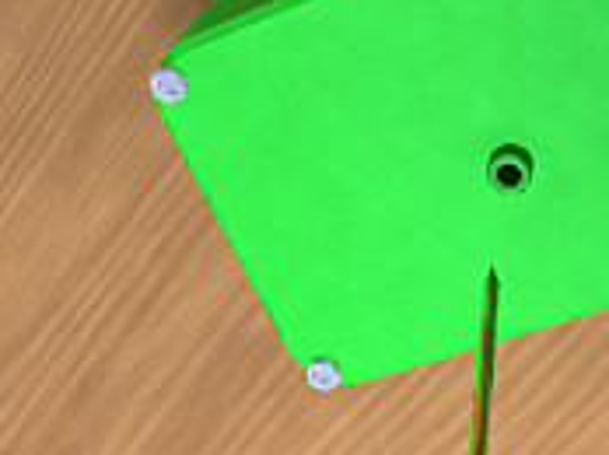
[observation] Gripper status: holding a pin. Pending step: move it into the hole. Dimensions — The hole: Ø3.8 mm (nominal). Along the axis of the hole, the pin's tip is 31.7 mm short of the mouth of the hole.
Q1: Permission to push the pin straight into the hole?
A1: No. Tilt the pin's rear end 5° to the left and 10° nearer to the camera, pivoting on its tip. Move the pin 0.6 mm to the left and 0.8 mm further from the camera. Then slide it straight in.
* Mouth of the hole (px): (508, 176)
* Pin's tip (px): (492, 267)
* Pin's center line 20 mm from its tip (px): (484, 367)
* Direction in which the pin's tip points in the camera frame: [0.15, -0.57, 0.81]
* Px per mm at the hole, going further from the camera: 5.7
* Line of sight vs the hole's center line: 26°
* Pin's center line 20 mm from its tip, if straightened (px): (475, 342)
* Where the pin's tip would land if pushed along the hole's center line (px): (513, 172)
